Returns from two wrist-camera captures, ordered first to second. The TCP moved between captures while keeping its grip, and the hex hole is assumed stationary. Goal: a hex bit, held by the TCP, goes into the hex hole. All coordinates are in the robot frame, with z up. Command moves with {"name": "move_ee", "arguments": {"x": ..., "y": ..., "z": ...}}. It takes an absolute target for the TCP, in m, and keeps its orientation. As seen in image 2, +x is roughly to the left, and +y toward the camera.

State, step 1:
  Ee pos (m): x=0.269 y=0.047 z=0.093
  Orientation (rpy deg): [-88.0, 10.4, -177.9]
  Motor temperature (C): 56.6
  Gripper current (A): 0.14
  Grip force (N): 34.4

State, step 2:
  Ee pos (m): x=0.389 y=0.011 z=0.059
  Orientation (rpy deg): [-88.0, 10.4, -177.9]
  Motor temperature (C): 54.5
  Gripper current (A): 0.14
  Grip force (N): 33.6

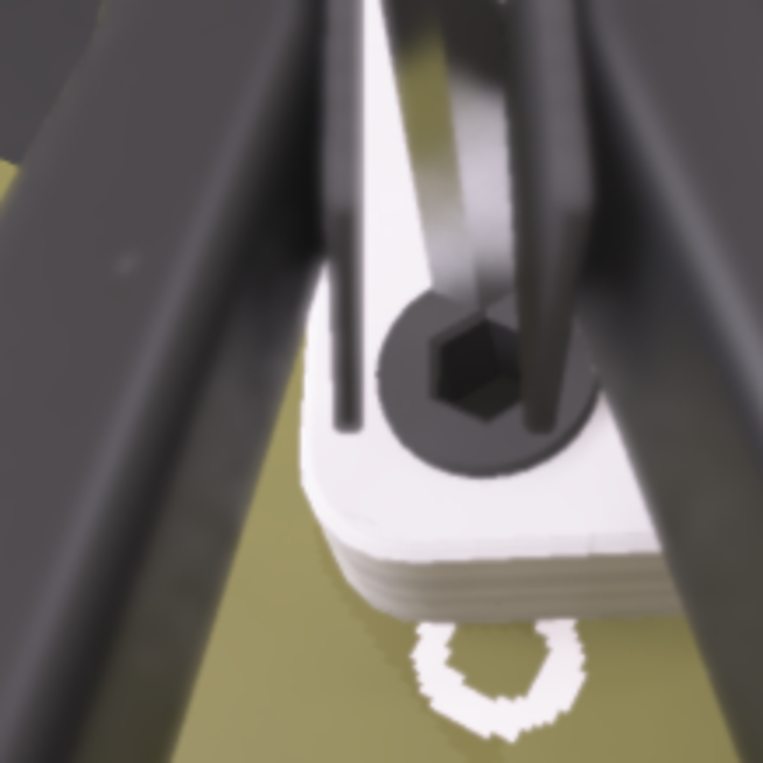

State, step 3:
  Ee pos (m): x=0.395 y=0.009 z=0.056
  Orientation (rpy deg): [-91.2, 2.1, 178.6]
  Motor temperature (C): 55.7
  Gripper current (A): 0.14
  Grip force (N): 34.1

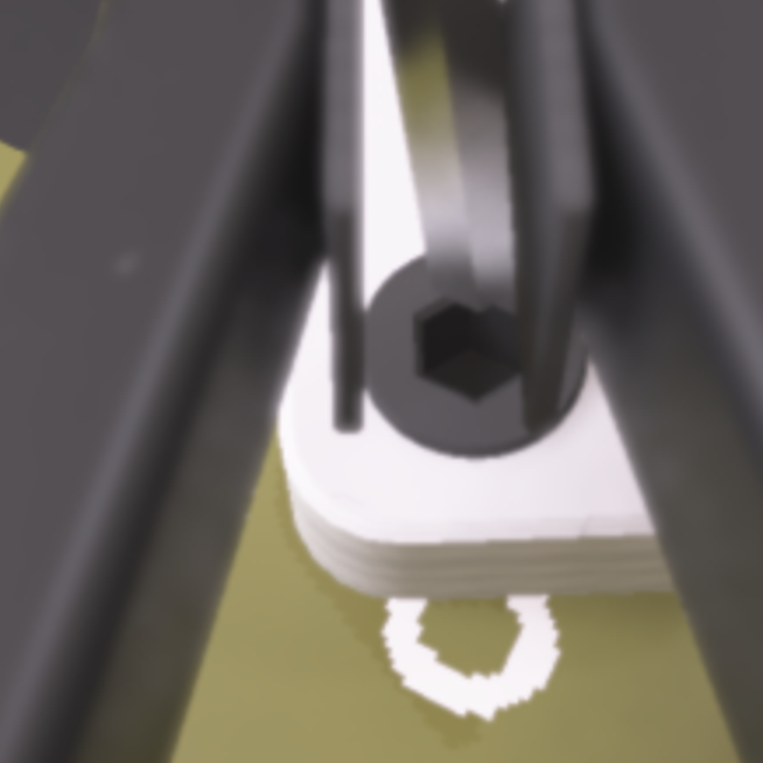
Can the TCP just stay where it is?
{"name": "move_ee", "arguments": {"x": 0.395, "y": 0.009, "z": 0.056}}

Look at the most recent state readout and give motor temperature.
55.7 C

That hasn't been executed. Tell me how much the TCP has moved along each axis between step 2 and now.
x=0.006 y=-0.002 z=-0.003
